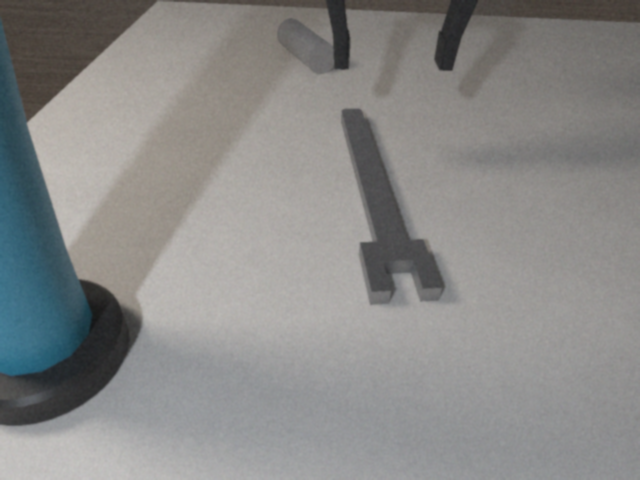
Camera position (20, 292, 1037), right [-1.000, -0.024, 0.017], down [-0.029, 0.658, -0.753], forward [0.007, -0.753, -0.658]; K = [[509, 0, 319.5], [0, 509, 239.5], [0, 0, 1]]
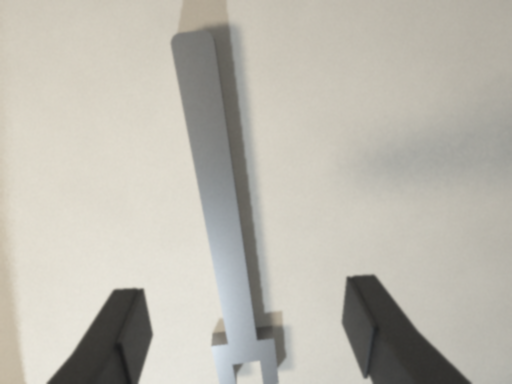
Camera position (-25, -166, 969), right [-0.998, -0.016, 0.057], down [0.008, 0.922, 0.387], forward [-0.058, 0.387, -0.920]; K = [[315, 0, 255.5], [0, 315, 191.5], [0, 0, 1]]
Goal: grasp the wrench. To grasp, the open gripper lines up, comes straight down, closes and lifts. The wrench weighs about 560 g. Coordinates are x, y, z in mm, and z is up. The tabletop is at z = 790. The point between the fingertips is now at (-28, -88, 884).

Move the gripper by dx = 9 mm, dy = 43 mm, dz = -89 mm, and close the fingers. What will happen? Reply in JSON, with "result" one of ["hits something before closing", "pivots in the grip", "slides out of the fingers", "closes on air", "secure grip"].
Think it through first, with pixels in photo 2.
Open fingertips: (178, 262) and (280, 257)
Their height above the table: 5 mm
Way in: clear.
The fingers overlap it by 7 mm from their tips.
Width at the pads: 21 mm
Once gripped, the pads press on it head-on.
Weight: about 560 g
Center of mass: (230, 262), 1 mm horizontally from the middle of where it's gripped
The pads can hold that.
Answer: {"result": "secure grip"}
